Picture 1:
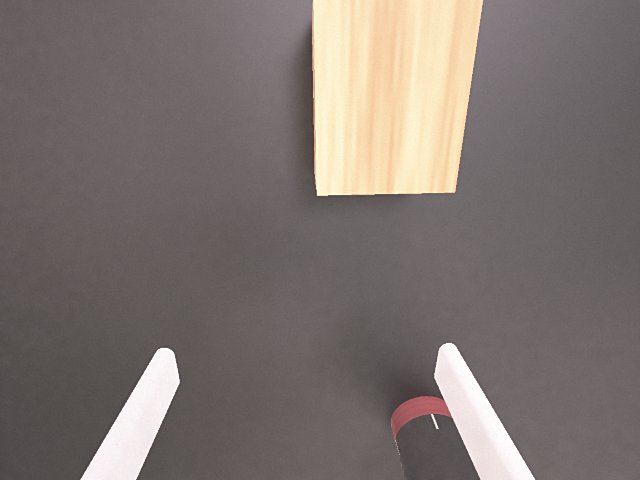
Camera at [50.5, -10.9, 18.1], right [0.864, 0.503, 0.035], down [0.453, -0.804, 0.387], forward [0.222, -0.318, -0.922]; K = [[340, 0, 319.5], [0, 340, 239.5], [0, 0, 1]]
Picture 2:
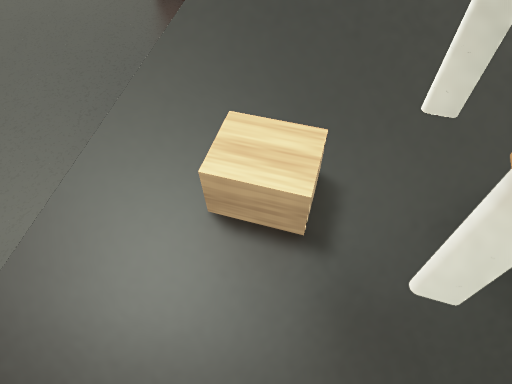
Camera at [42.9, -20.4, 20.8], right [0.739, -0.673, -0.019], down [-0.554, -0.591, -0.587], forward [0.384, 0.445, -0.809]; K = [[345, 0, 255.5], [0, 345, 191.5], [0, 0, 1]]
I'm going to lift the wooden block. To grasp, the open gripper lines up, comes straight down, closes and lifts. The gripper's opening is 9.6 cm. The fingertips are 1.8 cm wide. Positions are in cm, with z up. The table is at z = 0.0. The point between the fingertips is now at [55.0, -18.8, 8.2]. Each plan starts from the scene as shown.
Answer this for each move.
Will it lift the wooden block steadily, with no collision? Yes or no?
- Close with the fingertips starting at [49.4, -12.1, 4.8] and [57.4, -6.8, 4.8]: No
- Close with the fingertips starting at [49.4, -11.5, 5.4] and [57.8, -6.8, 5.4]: No
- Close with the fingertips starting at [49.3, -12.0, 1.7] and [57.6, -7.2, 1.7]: Yes
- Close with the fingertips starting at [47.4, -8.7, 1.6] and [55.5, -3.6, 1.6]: Yes
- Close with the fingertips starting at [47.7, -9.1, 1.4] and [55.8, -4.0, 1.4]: Yes
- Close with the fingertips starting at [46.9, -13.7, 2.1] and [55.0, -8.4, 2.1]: No
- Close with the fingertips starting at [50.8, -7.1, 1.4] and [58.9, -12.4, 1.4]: No
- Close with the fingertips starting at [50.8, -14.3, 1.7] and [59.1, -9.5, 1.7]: Yes
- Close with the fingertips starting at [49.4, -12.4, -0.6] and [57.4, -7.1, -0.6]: No
